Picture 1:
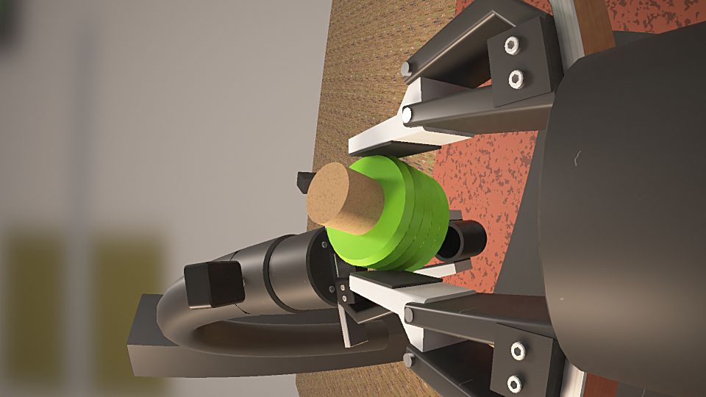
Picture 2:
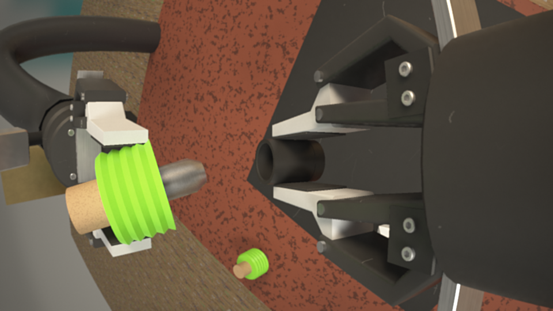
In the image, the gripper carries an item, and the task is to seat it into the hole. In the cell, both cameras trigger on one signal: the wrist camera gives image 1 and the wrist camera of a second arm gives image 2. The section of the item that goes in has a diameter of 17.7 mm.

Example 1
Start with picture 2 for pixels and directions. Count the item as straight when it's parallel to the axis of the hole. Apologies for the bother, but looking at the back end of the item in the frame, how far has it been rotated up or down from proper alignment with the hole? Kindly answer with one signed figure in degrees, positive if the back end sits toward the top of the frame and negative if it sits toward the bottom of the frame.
-15°
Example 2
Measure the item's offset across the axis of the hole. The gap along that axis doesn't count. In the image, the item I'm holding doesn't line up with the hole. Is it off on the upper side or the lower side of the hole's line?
lower
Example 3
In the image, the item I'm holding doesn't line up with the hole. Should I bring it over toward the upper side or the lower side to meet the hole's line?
upper
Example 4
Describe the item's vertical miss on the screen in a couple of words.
Too far down
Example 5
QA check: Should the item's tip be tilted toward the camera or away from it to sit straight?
The tip should be tilted 3° away from the camera.
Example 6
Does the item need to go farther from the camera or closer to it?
Closer to the camera, by 12 mm.
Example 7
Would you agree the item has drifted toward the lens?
No
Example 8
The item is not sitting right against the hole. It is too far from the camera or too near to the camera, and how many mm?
Too far from the camera, by 12 mm.
